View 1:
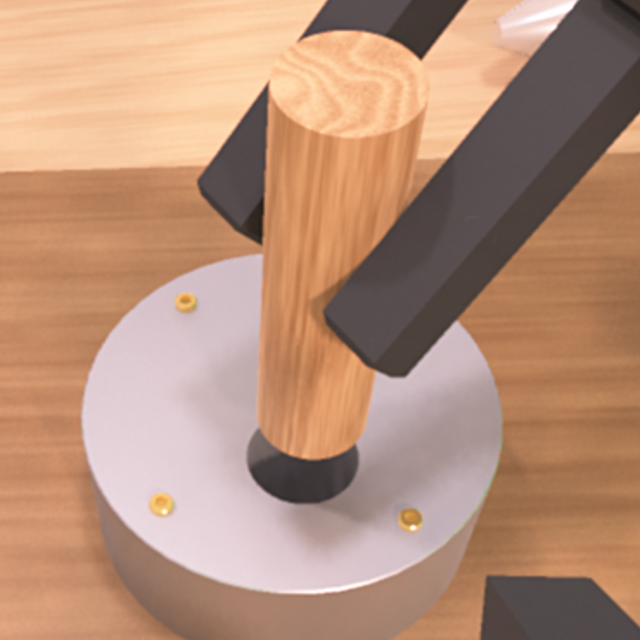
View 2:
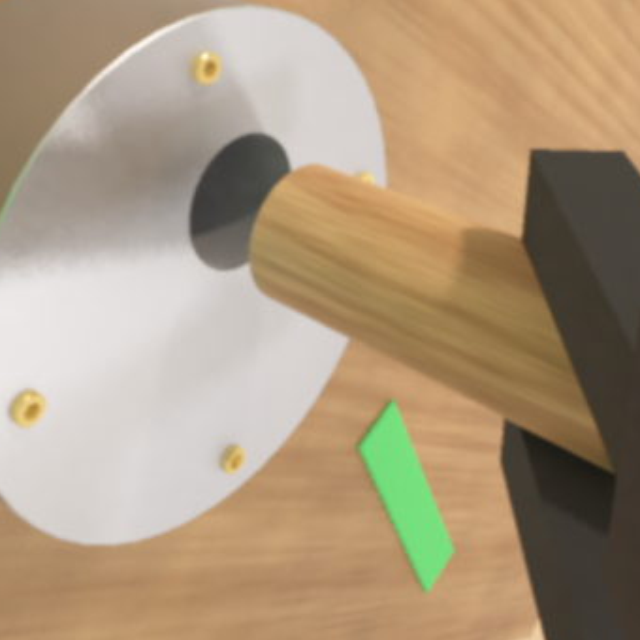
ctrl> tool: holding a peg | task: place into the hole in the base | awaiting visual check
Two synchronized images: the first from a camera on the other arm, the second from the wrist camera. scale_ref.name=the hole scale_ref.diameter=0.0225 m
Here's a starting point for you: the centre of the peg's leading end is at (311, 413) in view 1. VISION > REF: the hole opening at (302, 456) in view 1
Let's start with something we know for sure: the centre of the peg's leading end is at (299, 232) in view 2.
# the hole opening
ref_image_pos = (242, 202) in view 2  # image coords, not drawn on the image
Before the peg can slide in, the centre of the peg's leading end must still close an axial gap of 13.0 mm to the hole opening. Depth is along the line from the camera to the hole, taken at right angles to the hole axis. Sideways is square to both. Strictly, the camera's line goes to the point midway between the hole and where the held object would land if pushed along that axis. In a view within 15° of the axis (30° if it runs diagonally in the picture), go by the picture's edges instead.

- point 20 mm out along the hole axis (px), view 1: (309, 393)
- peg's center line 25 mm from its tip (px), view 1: (322, 321)
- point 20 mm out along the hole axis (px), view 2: (341, 244)
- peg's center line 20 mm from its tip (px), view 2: (409, 280)
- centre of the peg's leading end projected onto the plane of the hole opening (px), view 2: (237, 205)
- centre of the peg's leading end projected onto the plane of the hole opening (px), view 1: (307, 453)

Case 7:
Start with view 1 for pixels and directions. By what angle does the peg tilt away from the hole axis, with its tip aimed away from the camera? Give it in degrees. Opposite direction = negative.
0

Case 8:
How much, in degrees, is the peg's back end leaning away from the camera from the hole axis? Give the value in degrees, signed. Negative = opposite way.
0

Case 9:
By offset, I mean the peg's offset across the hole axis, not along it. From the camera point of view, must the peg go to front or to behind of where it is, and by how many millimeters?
To front, 0.9 mm

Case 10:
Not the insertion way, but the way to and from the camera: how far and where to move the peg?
0.9 mm closer to the camera
